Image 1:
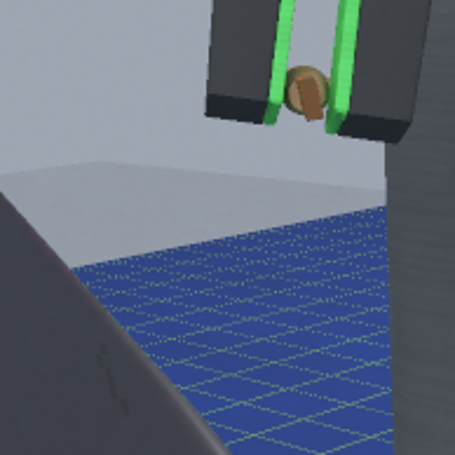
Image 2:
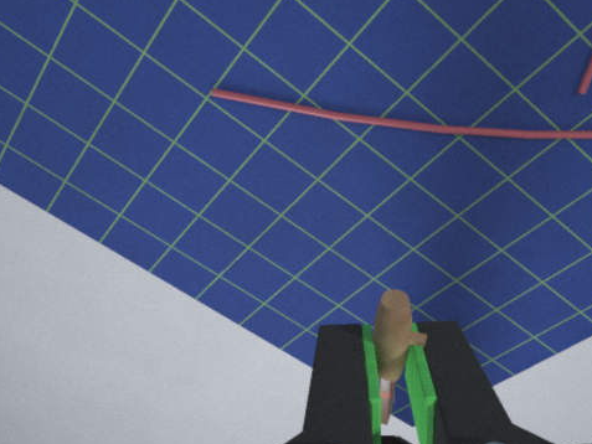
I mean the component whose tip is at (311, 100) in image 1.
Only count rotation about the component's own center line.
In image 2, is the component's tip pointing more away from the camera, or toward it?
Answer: away

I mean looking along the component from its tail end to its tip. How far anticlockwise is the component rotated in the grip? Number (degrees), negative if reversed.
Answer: -19

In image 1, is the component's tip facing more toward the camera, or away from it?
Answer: toward

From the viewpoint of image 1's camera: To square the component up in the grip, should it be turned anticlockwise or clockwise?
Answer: clockwise
